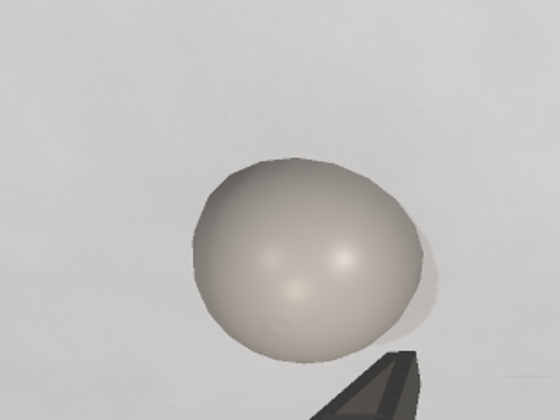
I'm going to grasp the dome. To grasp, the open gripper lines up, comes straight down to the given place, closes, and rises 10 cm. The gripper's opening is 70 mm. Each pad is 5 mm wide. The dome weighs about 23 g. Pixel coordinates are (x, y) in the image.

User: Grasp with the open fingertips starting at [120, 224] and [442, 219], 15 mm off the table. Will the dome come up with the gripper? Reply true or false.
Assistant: false
